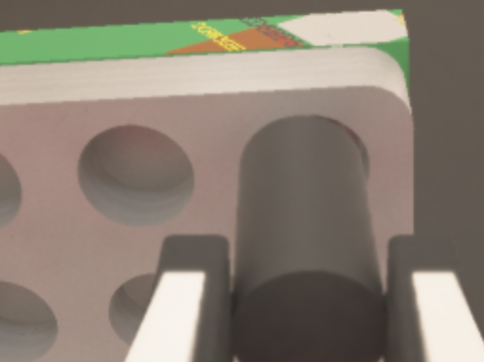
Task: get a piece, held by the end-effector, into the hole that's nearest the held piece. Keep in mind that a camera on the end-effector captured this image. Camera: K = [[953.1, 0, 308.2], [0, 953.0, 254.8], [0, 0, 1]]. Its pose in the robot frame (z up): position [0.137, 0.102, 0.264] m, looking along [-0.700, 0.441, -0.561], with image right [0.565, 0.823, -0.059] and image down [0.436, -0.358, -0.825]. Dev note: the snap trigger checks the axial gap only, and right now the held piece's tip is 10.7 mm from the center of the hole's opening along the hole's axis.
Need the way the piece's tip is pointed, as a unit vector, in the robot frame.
[-0.84, 0.54, 0.00]
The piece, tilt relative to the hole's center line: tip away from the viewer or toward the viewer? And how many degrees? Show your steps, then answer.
If it were straight, the piece would be seen about 29° from end-on
It's seen about 29° from end-on
Its back end leans 29 - 29 = 0°
Answer: 0 degrees
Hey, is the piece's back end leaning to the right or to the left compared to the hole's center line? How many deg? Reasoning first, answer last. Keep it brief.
Tip at (300, 171)
30 mm back along its center line: (306, 275)
If it were straight, that would be at (299, 275)
The difference has a component of 7.4 px to the right
At about 7.09 px/mm, that's 7.4 / 7.09 = 1.0 mm
Its back end leans asin(1.0 / 30) = 2° that way, so its tip points to the left
Answer: 2 degrees right
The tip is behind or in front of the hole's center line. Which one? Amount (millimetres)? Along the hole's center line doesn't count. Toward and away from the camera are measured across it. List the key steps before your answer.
Tip at (300, 171), hole at (311, 168)
Gap along the axis ≈ 10.7 mm
Pushed straight in, it lands at (301, 141)
Its miss has a component of 27.1 px toward the viewer
Scale that way ≈ 4.97 px/mm
Offset = 27.1 / 4.97 = 5.5 mm
Answer: 5.5 mm in front
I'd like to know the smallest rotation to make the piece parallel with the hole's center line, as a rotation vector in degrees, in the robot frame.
[0, 0, -2]
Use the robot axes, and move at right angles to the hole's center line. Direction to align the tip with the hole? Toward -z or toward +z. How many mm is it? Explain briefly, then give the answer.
Move to the right ≈ 1.8 mm, along [0.57, 0.82, -0.07]
Move away from the viewer ≈ 5.4 mm, along [-0.04, -0.05, -1.00]
z: 1.8 × -0.07 + 5.4 × -1.0 = -5.5 mm
Answer: 5.5 mm -z
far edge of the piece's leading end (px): (300, 224)
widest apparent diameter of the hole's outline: 118 px
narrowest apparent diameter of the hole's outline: 103 px
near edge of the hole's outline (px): (311, 115)
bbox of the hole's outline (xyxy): [252, 115, 369, 218]
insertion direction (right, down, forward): [0.00, -0.56, 0.83]
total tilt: 2 degrees
